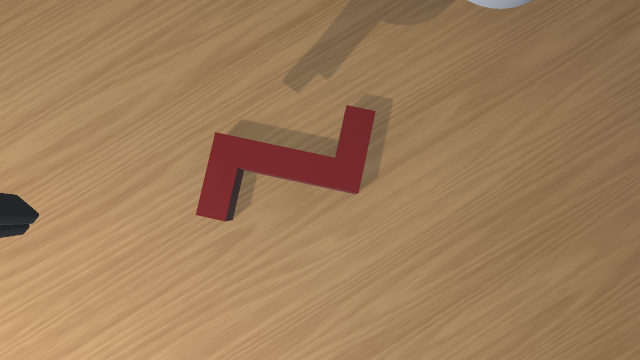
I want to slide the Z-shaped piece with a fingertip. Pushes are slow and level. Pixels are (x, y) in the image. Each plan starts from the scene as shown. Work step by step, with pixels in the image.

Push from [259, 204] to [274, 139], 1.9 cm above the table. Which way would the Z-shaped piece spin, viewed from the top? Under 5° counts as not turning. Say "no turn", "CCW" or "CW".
Center of mass: [287, 164]
Looking along the push, its line passes 1.3 cm left of the center of mass.
Pushing on the left turns it clockwise.
Answer: CW

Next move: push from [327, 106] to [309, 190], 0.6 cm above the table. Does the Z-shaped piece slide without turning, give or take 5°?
Center of mass: [287, 164]
Looking along the push, its line passes 1.9 cm left of the center of mass.
Pushing on the left turns it clockwise.
Answer: No.

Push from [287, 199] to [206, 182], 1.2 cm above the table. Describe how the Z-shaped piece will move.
Center of mass: [287, 164]
Looking along the push, its line passes 2.5 cm left of the center of mass.
Pushing on the left turns it clockwise.
Answer: It slides, and turns clockwise by about 10° (seen from above).
